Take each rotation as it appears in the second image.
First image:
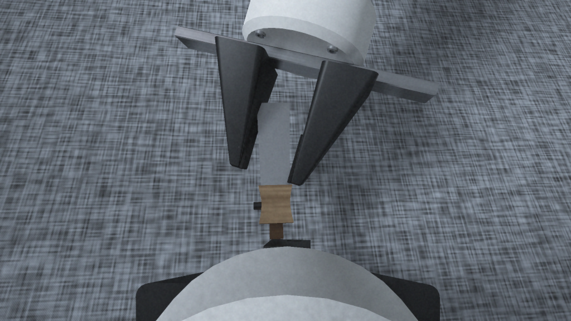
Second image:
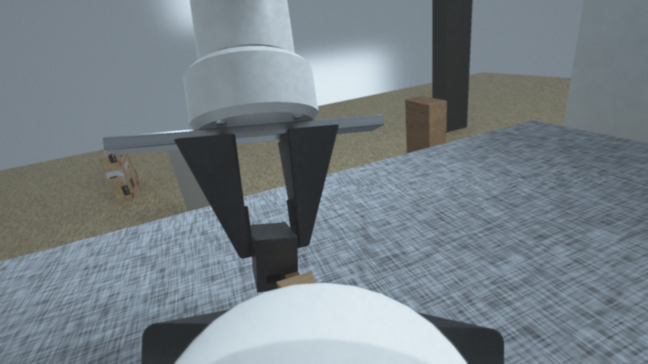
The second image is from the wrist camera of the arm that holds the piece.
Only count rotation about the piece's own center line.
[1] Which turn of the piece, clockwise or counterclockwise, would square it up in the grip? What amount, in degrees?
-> clockwise, 9.7°
